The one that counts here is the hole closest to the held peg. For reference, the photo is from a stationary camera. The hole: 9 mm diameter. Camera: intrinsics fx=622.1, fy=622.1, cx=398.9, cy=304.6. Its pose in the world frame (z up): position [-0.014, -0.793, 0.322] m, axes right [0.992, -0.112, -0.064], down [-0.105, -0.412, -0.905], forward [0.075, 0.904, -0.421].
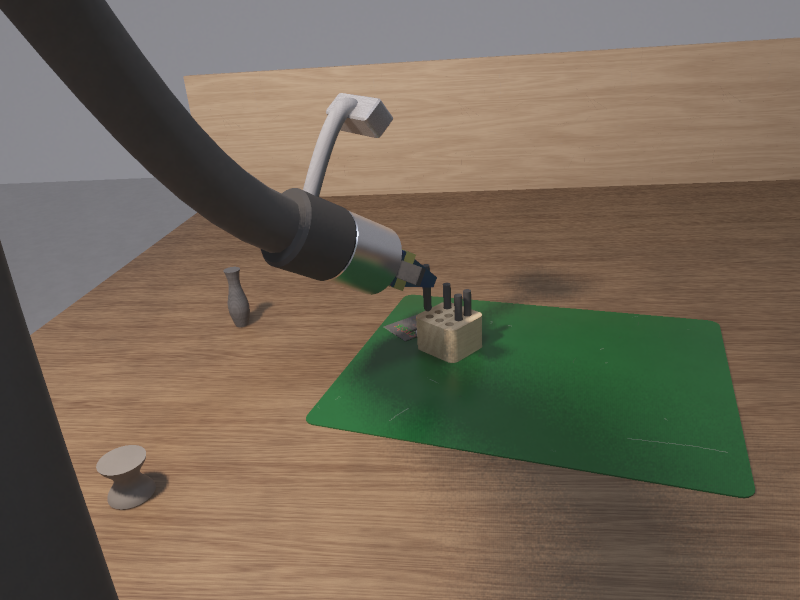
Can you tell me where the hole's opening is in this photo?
(429, 316)
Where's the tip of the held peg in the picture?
(428, 311)
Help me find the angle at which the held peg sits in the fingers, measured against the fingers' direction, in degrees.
59.5°
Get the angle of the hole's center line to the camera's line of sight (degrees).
63.9°
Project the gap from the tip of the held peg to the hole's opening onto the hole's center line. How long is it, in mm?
8 mm
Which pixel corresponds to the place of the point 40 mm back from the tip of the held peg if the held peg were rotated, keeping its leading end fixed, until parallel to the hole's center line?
(426, 274)
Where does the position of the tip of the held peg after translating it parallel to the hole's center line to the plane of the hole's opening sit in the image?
(428, 317)
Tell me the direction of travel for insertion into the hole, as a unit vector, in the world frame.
[0.00, 0.00, -1.00]
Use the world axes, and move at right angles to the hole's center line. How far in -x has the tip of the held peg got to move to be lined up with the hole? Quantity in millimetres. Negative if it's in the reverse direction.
-2
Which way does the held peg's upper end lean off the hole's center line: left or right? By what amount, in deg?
Left, 0.3°
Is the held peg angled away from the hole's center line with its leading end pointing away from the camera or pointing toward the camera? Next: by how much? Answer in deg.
Toward, 2.3°
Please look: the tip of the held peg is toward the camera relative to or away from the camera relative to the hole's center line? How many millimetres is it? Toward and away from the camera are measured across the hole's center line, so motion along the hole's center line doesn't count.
Hard to tell from this view: probably between 5 mm toward and 6 mm away. I'd look again from closer, or from another side.
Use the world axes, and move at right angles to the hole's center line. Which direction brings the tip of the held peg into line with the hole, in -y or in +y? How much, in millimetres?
Hard to tell from this view: somewhere between 0 mm and 10 mm +y. A closer look or another angle would help.
